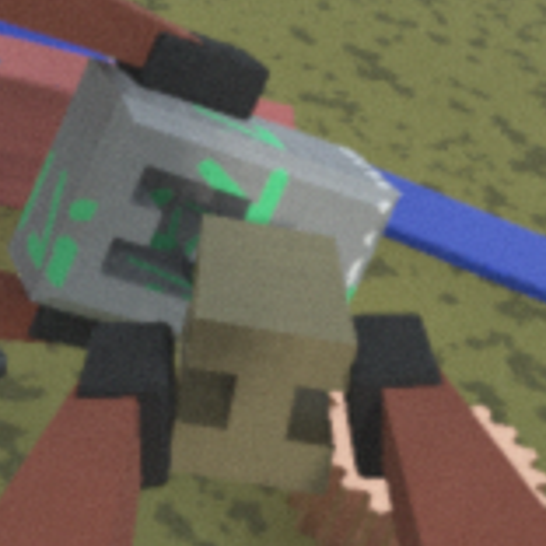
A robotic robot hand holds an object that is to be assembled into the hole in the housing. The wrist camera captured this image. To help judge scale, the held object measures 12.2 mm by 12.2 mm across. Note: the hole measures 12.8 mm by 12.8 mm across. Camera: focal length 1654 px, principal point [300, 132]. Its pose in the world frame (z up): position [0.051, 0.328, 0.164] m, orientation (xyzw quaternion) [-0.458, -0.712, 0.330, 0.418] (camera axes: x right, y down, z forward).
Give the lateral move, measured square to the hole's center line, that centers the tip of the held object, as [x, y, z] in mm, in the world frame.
[1.1, -0.1, -4.0]

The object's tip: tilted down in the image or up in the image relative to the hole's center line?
down

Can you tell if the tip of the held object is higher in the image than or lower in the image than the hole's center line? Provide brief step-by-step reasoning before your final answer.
Tip at [257, 288], hole at [176, 236]
Gap along the axis ≈ 22.8 mm
Pushed straight in, it lands at [190, 201]
Its miss has a component of 33.8 px up in the image
Scale that way ≈ 8.82 px/mm
Offset = 33.8 / 8.82 = 3.8 mm
Answer: higher

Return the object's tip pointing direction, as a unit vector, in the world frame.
[-0.95, -0.19, -0.25]

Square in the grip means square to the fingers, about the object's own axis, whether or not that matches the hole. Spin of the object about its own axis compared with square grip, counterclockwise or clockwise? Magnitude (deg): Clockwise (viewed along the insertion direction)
clockwise, 12°

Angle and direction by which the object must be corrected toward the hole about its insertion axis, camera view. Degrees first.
13° clockwise
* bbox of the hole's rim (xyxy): [102, 164, 247, 305]
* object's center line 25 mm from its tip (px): [260, 386]
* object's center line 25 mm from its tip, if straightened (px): [355, 415]
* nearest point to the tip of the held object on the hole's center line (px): [241, 328]
